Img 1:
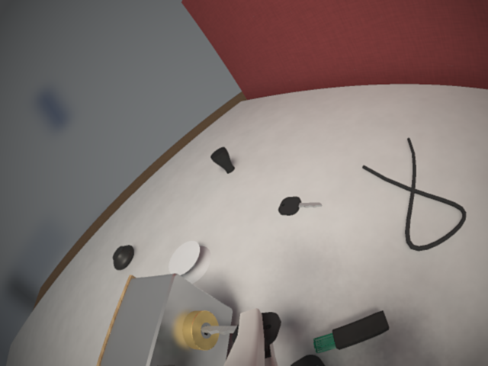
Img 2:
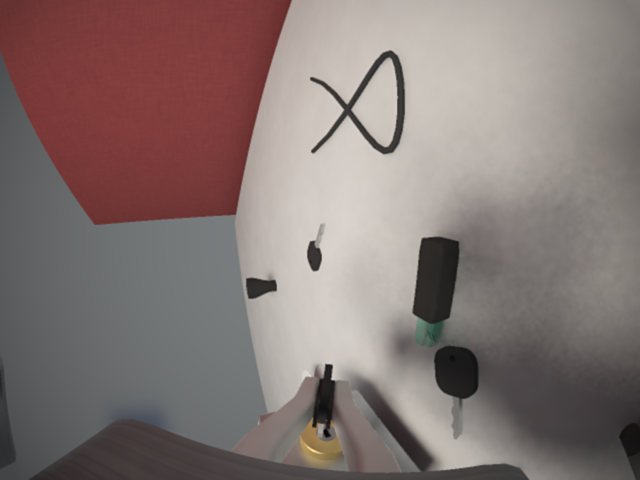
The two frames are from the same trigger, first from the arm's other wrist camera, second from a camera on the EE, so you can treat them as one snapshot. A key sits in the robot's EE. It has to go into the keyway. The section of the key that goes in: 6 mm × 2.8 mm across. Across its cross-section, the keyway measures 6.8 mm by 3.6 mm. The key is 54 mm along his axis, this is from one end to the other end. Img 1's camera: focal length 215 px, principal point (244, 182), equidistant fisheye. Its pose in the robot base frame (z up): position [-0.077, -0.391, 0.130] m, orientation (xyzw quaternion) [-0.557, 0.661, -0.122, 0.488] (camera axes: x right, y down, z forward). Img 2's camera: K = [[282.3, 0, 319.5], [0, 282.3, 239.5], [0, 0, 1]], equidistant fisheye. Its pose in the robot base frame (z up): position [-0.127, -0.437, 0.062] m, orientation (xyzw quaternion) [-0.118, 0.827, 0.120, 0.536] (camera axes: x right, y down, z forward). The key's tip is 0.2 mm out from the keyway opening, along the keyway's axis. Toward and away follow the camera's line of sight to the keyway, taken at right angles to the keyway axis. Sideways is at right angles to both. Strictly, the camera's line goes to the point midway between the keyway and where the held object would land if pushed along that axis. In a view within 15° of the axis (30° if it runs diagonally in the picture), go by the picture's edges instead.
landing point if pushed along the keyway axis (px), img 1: (202, 330)
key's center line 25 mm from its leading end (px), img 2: (322, 412)
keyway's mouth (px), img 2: (326, 433)
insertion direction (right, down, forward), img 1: [-0.85, 0.35, 0.38]
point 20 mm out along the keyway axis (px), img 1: (230, 331)
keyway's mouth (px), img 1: (206, 330)
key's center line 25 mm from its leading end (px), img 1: (233, 330)
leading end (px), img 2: (319, 436)
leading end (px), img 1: (202, 330)

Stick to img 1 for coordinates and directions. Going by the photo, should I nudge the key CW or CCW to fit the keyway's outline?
Nudge it 30° CCW.

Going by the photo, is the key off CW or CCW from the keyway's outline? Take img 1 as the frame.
It's off 30° CW.

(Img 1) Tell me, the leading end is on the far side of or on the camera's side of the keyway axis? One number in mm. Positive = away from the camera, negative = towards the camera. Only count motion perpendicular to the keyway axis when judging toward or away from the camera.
-4.6

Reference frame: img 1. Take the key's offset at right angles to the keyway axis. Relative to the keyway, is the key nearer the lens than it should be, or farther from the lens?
Nearer
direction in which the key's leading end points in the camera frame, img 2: [-0.07, 0.94, 0.33]
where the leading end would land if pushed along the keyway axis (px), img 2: (319, 436)
